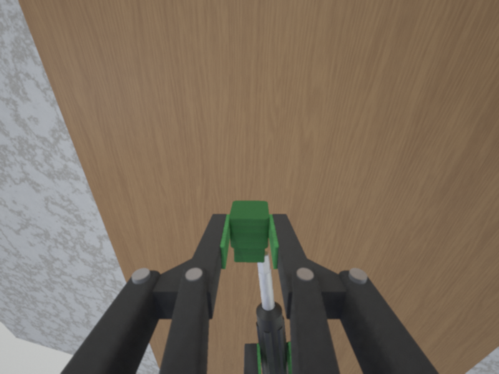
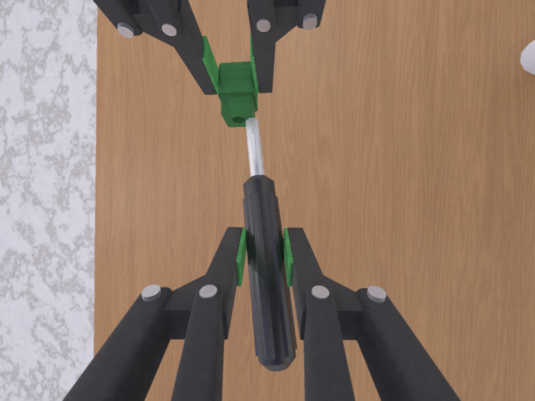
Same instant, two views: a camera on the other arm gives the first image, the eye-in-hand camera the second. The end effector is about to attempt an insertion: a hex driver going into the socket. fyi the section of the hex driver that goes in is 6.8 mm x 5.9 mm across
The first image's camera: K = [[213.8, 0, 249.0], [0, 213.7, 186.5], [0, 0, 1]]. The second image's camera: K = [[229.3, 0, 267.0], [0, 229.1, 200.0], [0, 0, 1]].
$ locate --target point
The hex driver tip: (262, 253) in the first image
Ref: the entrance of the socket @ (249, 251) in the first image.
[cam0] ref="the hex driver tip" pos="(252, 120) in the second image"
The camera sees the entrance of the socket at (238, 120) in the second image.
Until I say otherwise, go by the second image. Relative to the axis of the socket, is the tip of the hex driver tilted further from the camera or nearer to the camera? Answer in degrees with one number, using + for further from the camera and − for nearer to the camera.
+10
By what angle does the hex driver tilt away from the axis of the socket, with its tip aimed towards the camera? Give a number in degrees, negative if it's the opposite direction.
-10
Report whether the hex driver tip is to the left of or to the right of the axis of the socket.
right
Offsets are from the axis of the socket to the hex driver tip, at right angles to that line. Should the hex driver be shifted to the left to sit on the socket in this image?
Yes
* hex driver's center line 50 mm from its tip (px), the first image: (271, 332)
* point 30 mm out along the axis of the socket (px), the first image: (249, 294)
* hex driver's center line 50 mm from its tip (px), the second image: (262, 215)
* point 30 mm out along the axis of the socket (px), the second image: (238, 176)
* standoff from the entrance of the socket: 1 mm
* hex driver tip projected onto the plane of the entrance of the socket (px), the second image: (252, 119)
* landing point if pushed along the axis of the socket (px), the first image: (262, 252)
